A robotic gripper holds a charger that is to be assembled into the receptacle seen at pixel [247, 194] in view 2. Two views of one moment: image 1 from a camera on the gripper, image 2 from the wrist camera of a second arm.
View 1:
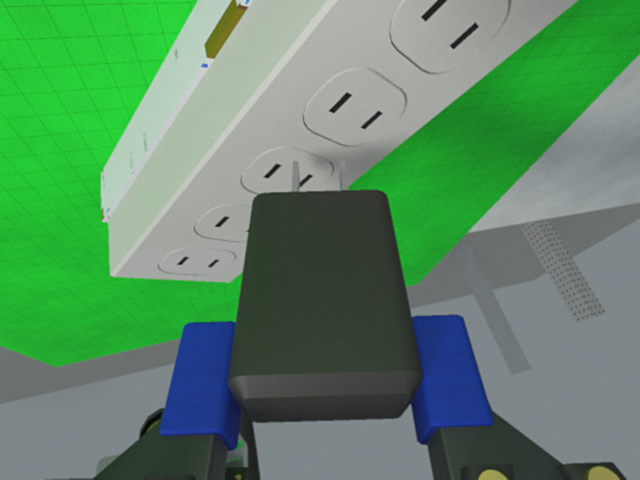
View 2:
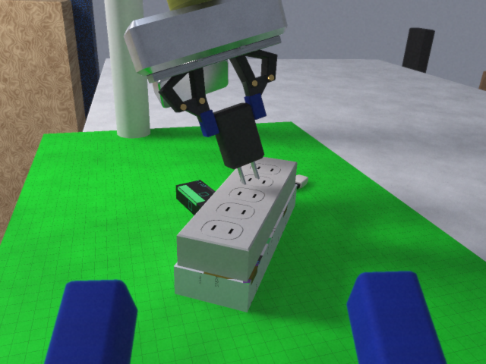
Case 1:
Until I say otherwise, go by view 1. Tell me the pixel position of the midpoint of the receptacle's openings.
[288, 176]
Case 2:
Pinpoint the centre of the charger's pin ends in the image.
[319, 168]
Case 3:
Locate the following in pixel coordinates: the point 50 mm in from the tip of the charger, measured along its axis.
[324, 336]
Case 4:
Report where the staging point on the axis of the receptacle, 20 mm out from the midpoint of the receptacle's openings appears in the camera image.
[305, 232]
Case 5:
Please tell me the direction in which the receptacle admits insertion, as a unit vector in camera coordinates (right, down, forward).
[-0.27, -0.86, 0.44]
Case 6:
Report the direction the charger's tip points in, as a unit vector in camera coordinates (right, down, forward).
[-0.02, -0.75, 0.66]
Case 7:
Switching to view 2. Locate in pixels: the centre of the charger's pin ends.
[250, 181]
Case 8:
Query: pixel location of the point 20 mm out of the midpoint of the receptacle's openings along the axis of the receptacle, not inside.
[248, 172]
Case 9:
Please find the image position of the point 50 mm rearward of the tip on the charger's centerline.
[233, 124]
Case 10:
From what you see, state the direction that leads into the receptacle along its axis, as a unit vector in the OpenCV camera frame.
[-0.04, 0.91, 0.42]
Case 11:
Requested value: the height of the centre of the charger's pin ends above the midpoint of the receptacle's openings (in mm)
6.6 mm
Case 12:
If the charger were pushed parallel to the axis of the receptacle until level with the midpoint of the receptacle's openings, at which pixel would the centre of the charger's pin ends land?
[250, 188]
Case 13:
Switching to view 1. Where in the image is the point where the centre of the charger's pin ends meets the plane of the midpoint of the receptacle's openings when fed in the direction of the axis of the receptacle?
[313, 150]
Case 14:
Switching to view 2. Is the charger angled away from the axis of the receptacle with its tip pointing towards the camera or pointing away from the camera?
Towards
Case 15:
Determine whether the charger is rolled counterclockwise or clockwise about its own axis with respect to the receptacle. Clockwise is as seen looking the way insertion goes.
Counterclockwise
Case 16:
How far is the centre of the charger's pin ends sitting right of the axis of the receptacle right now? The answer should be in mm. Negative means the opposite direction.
2.6
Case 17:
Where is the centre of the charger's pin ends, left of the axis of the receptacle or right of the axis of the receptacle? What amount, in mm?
Right, 2.6 mm
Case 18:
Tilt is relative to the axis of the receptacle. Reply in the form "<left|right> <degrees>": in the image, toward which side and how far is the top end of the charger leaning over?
left 19
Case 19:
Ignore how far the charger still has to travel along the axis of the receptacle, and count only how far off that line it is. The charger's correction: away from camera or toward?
Toward the camera.
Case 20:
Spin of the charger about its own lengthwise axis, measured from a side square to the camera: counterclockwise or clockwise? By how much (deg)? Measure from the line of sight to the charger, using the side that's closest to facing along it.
Hard to tell from this view: somewhere between 5 degrees counterclockwise and 33 degrees counterclockwise. A closer look or another angle would help.
